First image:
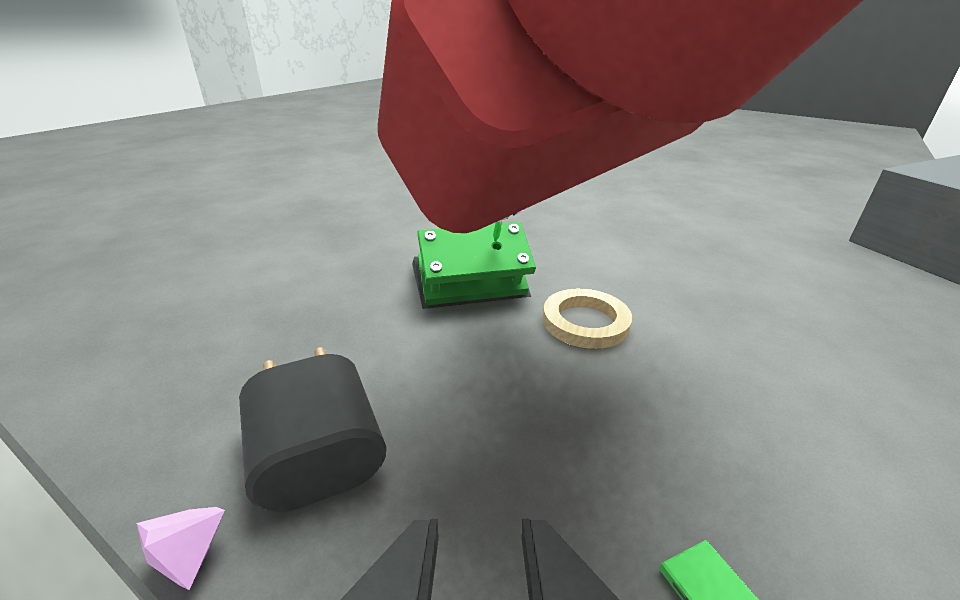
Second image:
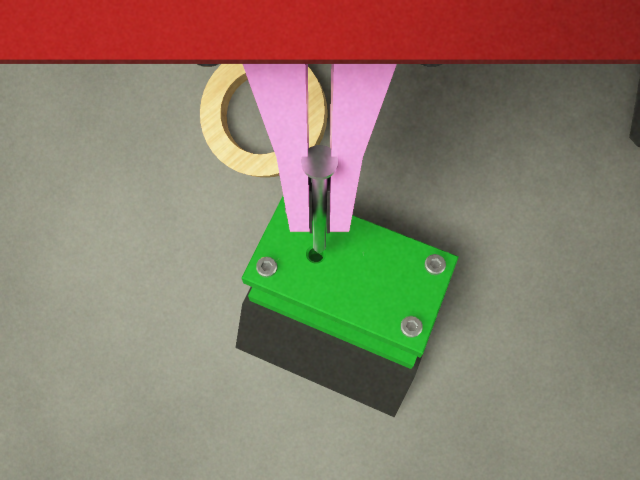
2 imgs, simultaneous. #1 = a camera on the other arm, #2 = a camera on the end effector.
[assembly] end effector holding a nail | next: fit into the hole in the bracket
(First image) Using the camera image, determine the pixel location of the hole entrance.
(496, 245)

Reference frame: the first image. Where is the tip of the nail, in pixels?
(495, 242)

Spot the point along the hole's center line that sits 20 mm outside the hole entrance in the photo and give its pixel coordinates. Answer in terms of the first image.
(502, 218)

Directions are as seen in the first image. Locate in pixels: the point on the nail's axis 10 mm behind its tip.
(497, 228)

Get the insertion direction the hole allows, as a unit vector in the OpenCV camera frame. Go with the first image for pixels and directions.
[-0.11, 0.55, 0.83]

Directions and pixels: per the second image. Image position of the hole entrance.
(316, 253)

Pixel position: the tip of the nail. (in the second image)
(319, 253)

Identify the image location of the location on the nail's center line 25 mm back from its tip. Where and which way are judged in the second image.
(319, 217)

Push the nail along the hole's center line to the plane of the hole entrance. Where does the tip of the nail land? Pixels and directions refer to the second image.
(319, 256)

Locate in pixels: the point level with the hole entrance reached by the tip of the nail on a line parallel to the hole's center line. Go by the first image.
(494, 245)

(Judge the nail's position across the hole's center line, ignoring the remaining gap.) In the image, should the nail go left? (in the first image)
No

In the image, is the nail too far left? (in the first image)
Yes

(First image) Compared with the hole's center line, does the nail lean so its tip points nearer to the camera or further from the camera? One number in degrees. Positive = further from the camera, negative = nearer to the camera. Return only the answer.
0

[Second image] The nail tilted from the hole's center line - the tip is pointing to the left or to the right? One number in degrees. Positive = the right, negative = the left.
0
